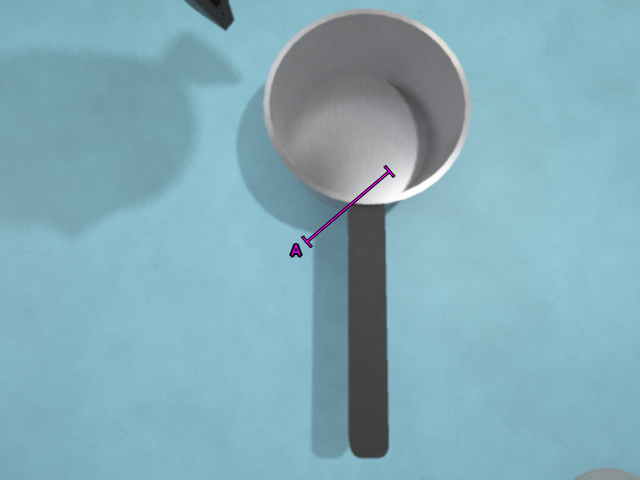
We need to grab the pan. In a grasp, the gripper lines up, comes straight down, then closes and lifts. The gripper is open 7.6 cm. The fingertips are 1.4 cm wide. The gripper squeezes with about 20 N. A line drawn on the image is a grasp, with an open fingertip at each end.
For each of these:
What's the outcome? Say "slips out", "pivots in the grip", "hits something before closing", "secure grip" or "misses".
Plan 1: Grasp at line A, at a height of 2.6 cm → pivots in the grip
